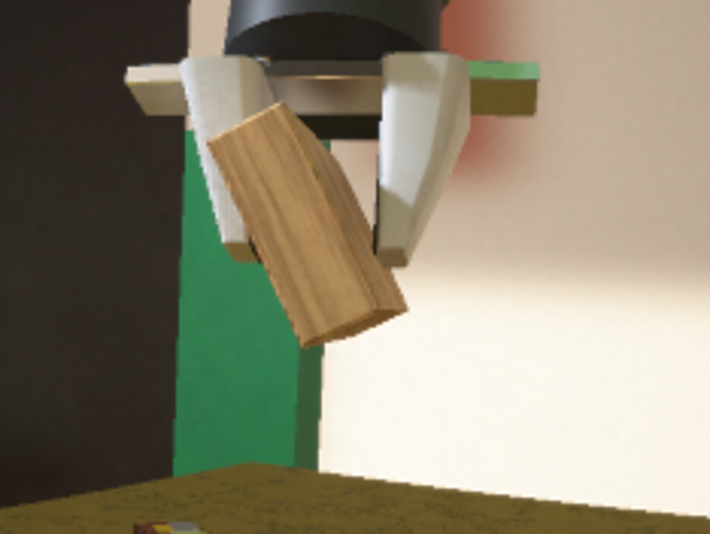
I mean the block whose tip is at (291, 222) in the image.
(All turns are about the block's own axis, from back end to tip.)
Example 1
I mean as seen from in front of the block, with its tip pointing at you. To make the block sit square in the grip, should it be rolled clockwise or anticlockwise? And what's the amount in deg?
28° clockwise
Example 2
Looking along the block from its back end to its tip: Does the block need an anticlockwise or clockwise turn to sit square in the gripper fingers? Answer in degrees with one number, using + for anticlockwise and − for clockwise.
28
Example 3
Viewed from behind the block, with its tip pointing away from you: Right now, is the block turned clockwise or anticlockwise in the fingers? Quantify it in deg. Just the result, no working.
28° clockwise
